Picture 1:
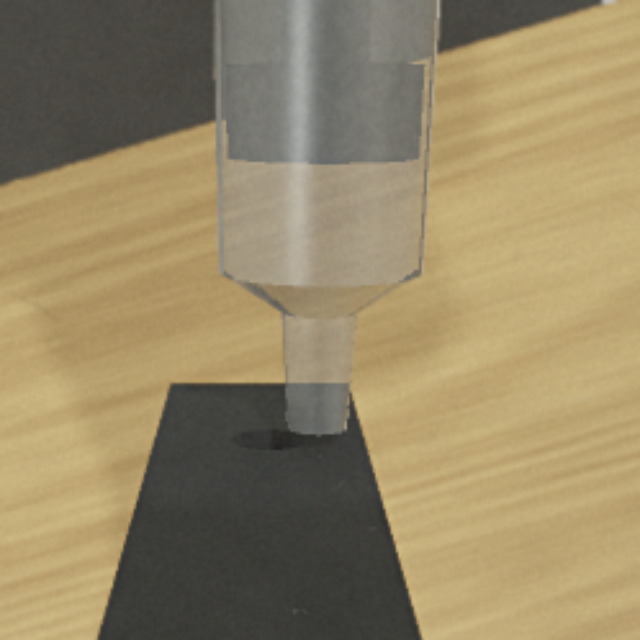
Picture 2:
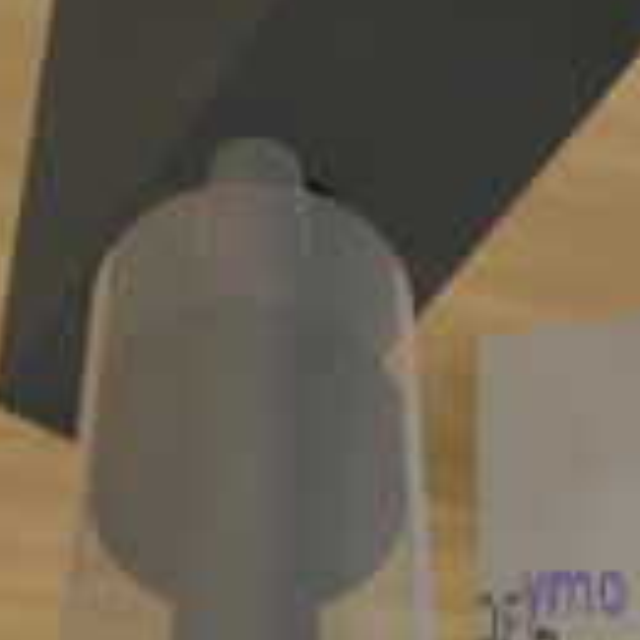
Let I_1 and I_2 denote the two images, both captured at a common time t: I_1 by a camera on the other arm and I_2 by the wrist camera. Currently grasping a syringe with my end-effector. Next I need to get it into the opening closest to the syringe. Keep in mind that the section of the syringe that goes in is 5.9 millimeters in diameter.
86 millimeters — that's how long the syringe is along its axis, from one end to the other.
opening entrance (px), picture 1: (269, 439)
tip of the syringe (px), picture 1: (317, 427)
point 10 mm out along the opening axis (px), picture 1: (270, 314)
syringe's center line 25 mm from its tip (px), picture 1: (324, 76)
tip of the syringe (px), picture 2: (255, 175)
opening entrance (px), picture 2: (289, 223)
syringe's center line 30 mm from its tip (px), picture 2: (246, 574)
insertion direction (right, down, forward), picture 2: [0.00, -0.65, 0.76]
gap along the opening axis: 1.7 mm
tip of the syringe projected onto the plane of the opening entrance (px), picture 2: (256, 156)
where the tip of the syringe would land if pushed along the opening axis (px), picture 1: (316, 448)
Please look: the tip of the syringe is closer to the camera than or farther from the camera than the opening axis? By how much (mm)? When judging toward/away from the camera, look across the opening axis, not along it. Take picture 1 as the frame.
closer, 2.6 mm
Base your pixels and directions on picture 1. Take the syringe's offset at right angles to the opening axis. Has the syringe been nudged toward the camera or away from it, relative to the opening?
Toward it
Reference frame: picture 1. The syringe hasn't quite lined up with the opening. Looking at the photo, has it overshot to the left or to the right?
It has overshot to the right.
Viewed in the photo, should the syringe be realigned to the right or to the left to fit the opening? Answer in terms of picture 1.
Left
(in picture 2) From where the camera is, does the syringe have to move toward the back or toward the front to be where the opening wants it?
back
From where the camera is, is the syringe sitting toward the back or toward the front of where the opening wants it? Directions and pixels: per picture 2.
front
